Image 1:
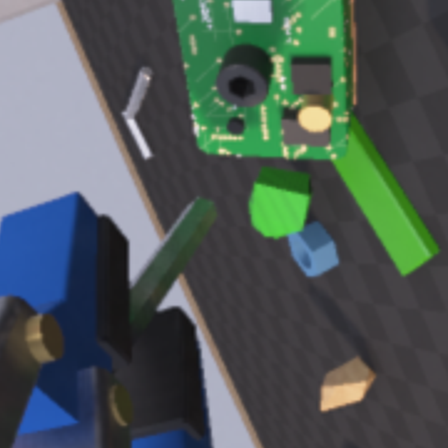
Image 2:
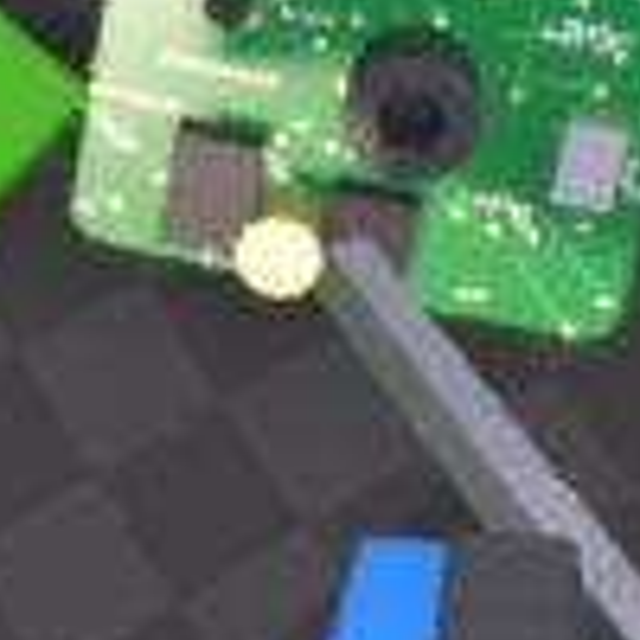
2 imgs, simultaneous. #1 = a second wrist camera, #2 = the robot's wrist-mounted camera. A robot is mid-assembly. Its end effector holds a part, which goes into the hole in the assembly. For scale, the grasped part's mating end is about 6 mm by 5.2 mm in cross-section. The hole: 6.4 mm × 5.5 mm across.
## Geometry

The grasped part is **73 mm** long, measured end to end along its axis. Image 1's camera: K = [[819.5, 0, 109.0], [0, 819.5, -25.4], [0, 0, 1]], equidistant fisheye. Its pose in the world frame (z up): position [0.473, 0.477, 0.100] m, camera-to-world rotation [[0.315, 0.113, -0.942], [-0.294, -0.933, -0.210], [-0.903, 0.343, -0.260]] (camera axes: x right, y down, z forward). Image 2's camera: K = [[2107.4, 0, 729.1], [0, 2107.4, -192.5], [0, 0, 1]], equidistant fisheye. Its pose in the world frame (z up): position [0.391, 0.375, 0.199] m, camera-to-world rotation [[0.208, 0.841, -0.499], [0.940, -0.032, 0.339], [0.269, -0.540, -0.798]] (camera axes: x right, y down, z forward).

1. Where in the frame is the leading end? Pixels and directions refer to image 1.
[202, 210]
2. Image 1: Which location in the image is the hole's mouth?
[241, 87]
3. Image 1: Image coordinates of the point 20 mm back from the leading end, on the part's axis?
[173, 252]
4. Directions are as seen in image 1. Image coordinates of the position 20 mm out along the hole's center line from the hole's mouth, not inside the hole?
[223, 150]
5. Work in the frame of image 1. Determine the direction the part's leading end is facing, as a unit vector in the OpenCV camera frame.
[0.35, -0.10, 0.93]
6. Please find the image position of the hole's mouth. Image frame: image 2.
[411, 122]
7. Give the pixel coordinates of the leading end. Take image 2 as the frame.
[346, 270]
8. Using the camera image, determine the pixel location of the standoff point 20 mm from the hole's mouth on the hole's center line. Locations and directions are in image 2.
[406, 225]
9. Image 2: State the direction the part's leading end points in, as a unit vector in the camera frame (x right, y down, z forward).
[-0.52, -0.33, 0.79]
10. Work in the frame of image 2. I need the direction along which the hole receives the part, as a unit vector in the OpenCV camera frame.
[-0.12, -0.25, 0.96]
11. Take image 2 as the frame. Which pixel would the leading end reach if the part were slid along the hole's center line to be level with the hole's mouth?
[365, 94]
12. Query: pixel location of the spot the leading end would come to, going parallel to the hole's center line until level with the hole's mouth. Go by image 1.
[236, 102]
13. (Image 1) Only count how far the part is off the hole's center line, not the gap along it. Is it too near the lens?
No
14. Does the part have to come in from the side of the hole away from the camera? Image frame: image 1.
Yes
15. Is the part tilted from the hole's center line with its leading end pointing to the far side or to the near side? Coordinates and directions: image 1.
far side
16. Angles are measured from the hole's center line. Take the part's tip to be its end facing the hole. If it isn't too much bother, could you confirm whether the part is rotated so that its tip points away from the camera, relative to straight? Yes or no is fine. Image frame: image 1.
Yes
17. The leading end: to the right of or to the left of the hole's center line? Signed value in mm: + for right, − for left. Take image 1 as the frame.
-0.2
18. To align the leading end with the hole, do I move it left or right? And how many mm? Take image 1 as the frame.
right, 0.2 mm
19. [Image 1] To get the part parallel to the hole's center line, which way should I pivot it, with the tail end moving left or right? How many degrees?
right, 7°
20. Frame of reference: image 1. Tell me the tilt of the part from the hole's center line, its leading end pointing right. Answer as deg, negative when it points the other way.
7
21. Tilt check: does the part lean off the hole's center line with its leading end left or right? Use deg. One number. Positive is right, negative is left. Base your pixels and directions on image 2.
-25
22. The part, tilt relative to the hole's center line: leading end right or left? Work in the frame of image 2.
left
